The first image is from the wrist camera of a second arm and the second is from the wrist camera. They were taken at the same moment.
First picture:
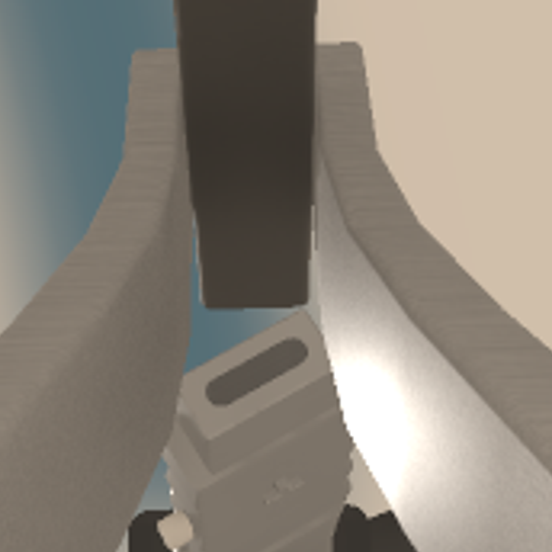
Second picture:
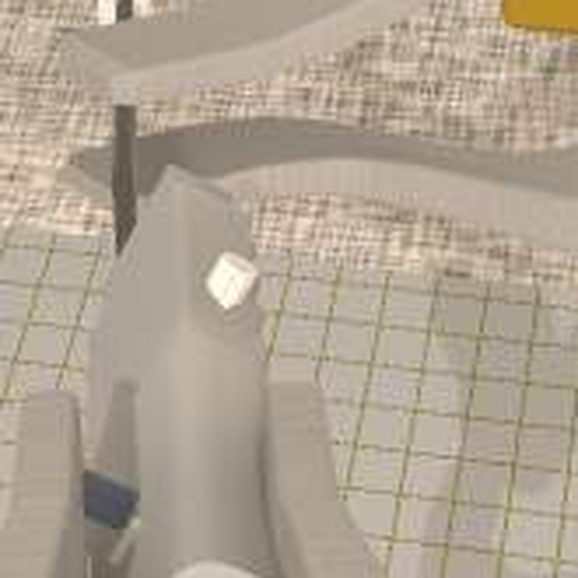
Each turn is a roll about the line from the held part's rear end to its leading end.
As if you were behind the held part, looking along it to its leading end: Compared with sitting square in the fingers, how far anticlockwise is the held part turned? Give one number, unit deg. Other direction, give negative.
-29

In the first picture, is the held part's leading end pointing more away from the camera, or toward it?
toward
